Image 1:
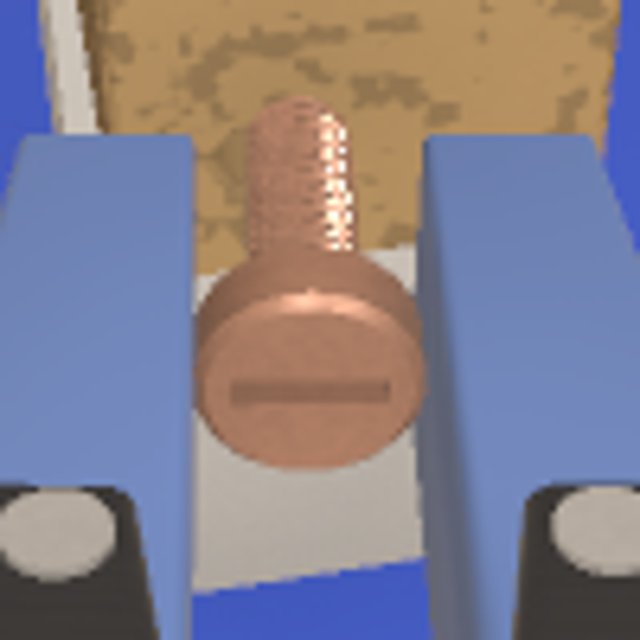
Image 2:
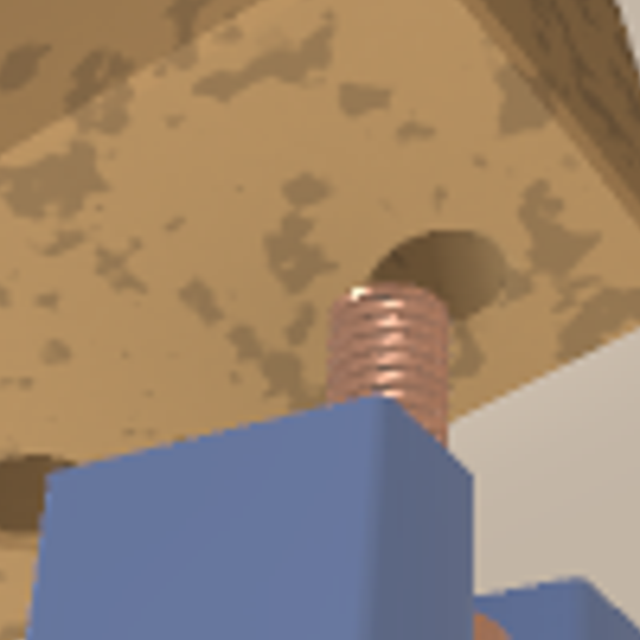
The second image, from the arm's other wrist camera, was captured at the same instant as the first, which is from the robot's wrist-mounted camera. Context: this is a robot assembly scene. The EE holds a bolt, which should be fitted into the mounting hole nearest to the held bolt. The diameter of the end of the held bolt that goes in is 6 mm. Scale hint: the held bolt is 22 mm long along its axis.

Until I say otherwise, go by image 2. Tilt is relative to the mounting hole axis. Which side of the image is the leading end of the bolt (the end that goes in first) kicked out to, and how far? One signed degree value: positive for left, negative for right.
-10°
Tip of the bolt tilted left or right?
Right
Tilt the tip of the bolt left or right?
Left
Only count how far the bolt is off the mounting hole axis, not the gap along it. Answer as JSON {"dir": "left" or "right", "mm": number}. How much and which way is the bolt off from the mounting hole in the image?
{"dir": "left", "mm": 2.9}
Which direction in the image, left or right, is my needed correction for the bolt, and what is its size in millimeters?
Right, 2.9 mm
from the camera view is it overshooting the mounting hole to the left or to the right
to the left
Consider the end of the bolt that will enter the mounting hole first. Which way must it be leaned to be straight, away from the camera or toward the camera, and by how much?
Away from the camera, 13°
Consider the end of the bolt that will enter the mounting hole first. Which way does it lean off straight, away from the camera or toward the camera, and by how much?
Toward the camera, 13°
